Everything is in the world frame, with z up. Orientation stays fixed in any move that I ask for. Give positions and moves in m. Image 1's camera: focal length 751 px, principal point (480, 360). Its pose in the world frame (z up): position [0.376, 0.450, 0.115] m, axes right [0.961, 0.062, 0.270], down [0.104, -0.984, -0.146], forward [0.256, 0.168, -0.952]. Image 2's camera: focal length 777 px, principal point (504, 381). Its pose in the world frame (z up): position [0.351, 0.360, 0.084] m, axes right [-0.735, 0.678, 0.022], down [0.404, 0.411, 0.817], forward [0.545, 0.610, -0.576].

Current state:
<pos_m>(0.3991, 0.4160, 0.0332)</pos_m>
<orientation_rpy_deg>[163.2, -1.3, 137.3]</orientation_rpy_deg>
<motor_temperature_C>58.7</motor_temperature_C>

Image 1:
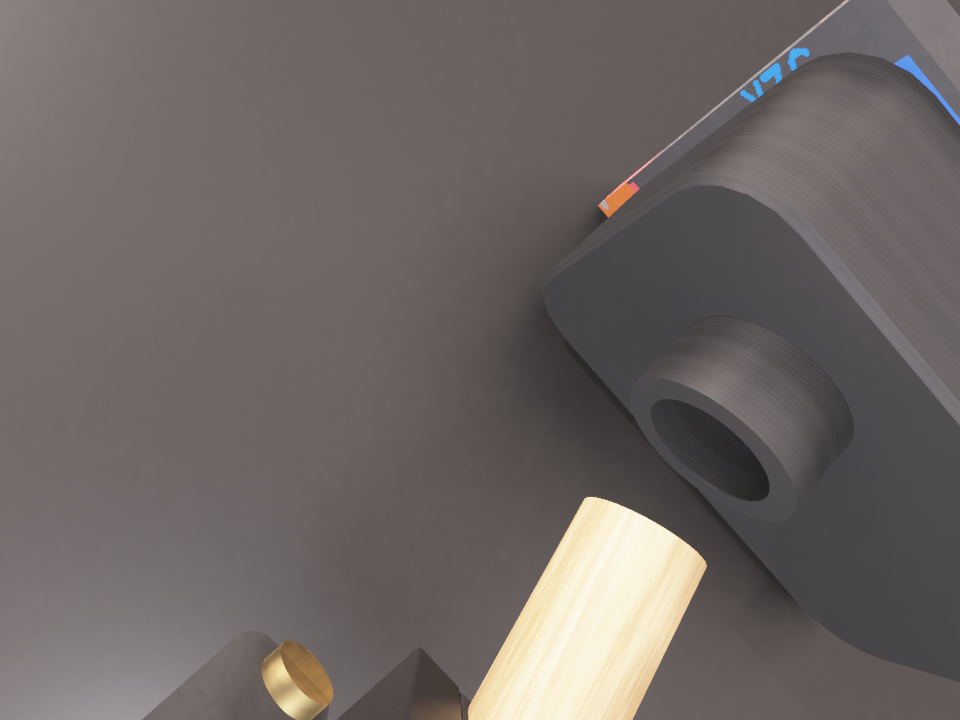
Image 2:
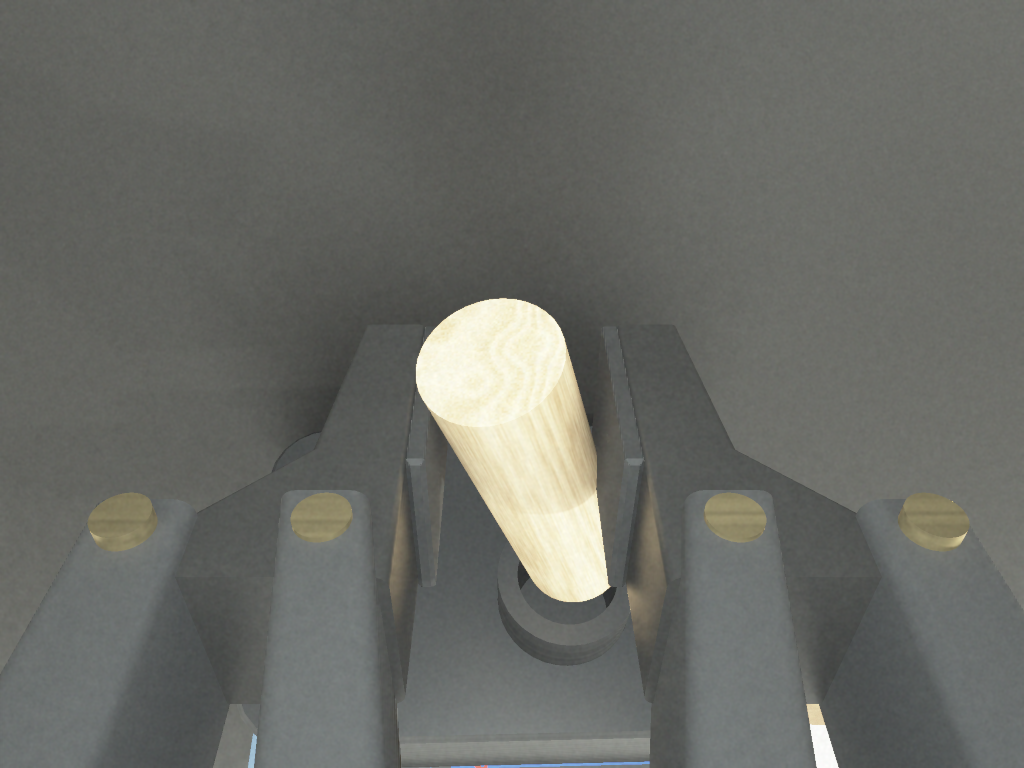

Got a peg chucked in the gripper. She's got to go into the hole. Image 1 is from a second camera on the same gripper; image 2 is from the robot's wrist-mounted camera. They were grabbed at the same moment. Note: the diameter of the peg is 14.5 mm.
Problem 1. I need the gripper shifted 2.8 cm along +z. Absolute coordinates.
(0.3991, 0.4160, 0.0612)

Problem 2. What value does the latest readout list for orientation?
[163.2, -1.3, 137.3]

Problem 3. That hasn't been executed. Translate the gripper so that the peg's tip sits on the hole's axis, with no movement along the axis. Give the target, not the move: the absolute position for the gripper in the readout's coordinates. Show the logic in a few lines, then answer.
Now at (0.3991, 0.4160, 0.0332)
Move by (0.0000, 0.0000, -0.0018)
x: 0.3991 + 0.0000 = 0.3991
y: 0.4160 + 0.0000 = 0.4160
z: 0.0332 - 0.0018 = 0.0314
Answer: (0.3991, 0.4160, 0.0314)
